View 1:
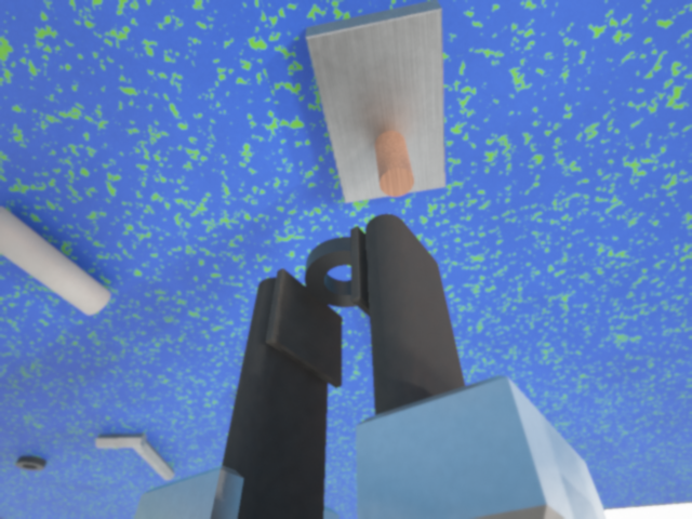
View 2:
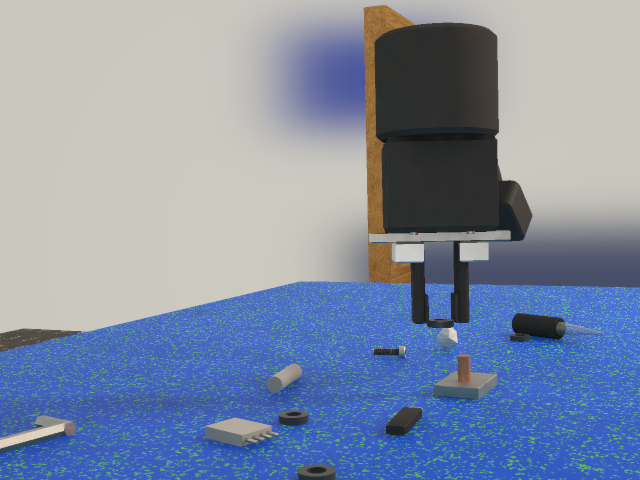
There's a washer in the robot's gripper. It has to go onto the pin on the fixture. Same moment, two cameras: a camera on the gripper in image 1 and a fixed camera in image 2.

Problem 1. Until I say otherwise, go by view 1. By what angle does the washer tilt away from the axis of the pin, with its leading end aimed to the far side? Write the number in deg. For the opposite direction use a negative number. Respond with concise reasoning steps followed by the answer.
If it were straight, the washer would be seen about 47° from end-on
It's seen about 45° from end-on
Its tail end leans 47 - 45 = 2° to the near side, so its leading end points to the far side
=> 2
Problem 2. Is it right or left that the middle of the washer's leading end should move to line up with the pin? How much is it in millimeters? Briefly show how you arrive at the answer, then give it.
Leading end at (345, 266), pin at (396, 182)
Gap along the axis ≈ 18.2 mm
Pushed straight on, it lands at (343, 210)
Its miss has a component of 55.3 px left
Scale that way ≈ 4.33 px/mm
Offset = 55.3 / 4.33 = 12.8 mm
=> 12.8 mm right
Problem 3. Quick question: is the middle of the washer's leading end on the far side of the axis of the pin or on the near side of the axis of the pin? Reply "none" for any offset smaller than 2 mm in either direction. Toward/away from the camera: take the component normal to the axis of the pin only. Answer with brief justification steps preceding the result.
View 1: leading end at (345, 266), pin at (396, 182)
View 2: leading end at (440, 326), pin at (463, 355)
Let g be the gap along the axis, d the offset away from view 1's camera, and s the offset to the right in view 1
s ≈ -12.8 mm
In view 1 it looks 14.6 mm out along the axis: 0.59 g + 0.8 d + 0.09 s = 14.6
In view 2 it looks 17.6 mm out along the axis: 0.98 g - 0.17 d - 0.06 s = 17.6
Solving: g = 18.3 mm, d = 6.2 mm
=> far side
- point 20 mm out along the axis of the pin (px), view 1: (407, 244)
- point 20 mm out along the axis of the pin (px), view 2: (463, 323)
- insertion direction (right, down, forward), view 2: [0.02, 1.00, 0.05]
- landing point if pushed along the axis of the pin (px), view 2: (440, 355)
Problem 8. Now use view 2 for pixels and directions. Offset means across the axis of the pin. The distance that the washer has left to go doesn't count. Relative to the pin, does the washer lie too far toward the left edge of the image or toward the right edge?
It lies too far toward the left edge.
